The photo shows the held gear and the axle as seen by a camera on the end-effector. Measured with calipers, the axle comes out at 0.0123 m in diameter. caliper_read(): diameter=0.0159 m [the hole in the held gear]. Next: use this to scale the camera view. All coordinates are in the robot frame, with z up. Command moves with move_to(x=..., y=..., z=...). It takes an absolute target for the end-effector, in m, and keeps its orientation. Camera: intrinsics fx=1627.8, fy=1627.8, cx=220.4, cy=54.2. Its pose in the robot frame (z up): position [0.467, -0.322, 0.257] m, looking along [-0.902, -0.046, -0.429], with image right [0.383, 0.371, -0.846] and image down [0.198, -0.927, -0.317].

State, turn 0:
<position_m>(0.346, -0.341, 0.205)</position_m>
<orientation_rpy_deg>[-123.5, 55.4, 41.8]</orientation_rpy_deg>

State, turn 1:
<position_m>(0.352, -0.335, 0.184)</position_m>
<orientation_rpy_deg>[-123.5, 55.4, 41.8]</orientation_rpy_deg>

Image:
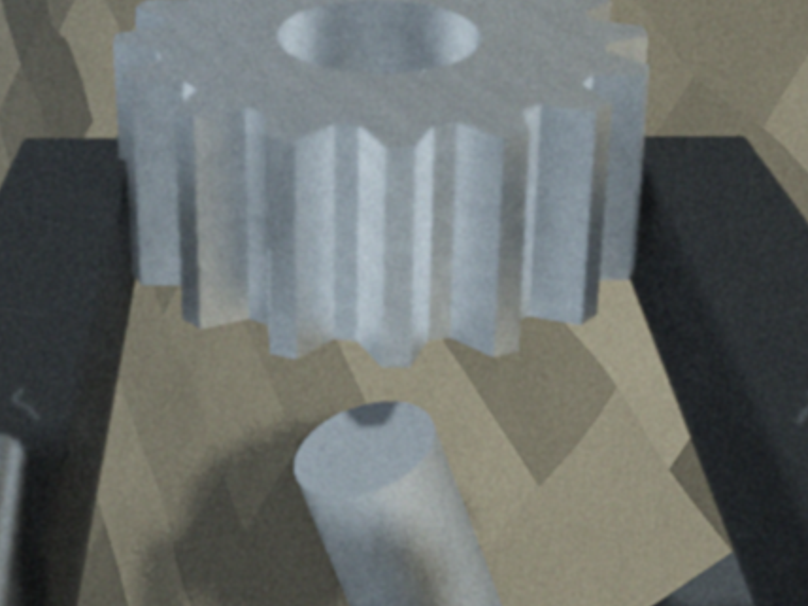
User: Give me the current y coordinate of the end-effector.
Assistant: -0.335 m
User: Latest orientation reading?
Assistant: [-123.5, 55.4, 41.8]
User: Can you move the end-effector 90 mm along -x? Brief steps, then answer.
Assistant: Now at (0.352, -0.335, 0.184)
Move by (-0.090, 0.000, 0.000)
x: 0.352 - 0.090 = 0.262
y: -0.335 + 0.000 = -0.335
z: 0.184 + 0.000 = 0.184
Answer: move_to(x=0.262, y=-0.335, z=0.184)
